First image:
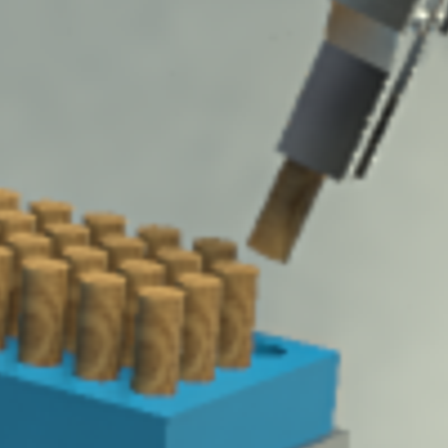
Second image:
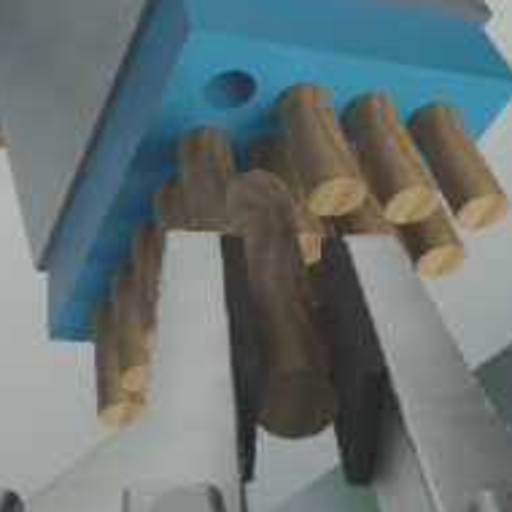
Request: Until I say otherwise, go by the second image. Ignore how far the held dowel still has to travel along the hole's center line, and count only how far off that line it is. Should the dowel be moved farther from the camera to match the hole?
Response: No
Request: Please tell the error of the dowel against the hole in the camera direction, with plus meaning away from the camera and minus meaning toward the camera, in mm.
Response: +1.0 mm
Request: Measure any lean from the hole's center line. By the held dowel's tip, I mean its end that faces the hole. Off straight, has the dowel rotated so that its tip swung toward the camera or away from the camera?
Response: Away from the camera
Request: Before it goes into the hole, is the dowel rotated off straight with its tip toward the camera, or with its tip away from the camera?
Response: It's rotated with its tip away from the camera.
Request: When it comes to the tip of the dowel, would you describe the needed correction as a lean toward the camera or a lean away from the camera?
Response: Toward
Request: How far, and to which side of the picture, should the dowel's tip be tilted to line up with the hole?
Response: 3° to the left
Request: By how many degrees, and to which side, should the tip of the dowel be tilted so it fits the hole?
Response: 3° to the left
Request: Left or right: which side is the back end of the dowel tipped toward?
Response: Left
